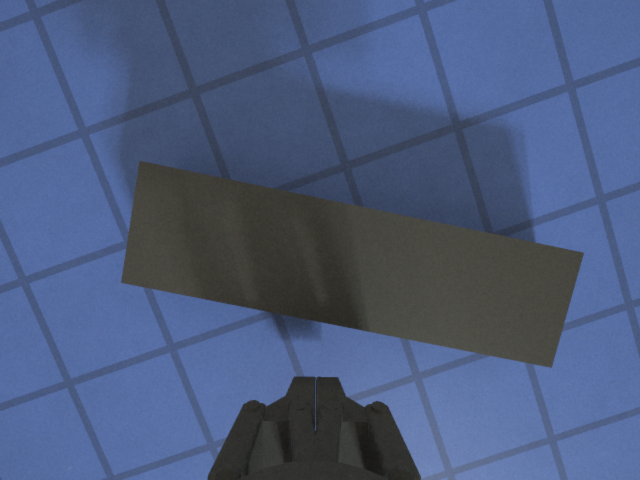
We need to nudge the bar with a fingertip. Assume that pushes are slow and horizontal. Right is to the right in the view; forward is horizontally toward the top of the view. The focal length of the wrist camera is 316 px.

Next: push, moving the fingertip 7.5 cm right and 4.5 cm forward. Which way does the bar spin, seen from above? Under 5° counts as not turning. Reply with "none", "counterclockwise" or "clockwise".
counterclockwise

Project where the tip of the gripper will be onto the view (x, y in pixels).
(511, 285)

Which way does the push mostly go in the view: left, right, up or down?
right

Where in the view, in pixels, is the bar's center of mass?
(349, 262)

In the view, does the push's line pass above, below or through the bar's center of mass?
Below it
